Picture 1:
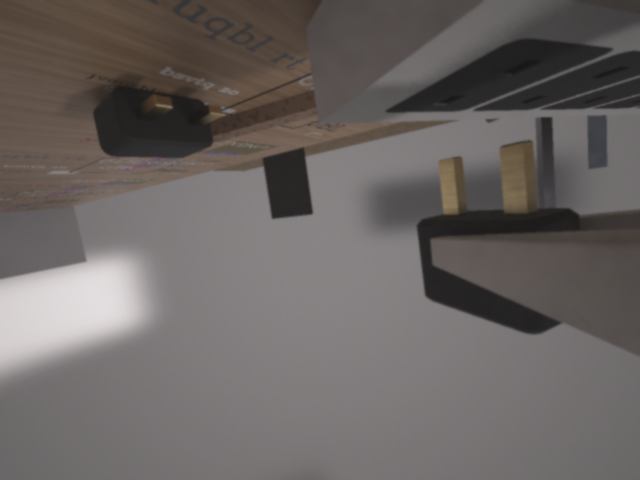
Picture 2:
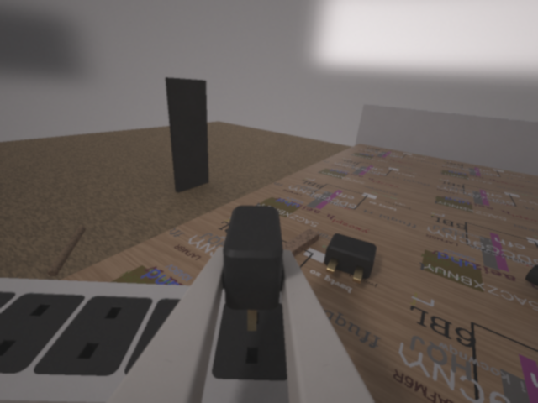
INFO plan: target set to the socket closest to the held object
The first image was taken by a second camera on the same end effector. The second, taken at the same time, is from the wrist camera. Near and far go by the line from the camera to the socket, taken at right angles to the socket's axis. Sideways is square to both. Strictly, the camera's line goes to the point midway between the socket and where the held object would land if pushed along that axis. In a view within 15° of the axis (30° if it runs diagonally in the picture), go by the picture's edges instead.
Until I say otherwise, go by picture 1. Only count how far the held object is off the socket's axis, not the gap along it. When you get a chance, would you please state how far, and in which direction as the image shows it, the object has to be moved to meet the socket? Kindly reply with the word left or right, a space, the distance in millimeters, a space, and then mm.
right 1.5 mm
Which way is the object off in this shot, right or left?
It's off to the left.
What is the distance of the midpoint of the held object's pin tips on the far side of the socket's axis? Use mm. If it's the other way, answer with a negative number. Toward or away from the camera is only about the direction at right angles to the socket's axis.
+2.3
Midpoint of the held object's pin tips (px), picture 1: (479, 151)
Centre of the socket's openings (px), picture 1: (480, 86)
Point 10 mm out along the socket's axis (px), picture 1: (483, 123)
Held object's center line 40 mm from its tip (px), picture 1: (490, 281)
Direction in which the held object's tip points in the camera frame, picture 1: [-0.16, -0.98, -0.14]
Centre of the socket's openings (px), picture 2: (253, 334)
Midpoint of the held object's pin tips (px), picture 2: (253, 306)
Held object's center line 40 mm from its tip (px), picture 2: (254, 240)
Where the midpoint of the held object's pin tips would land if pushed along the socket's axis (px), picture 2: (251, 330)
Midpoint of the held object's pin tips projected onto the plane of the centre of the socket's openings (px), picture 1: (474, 90)
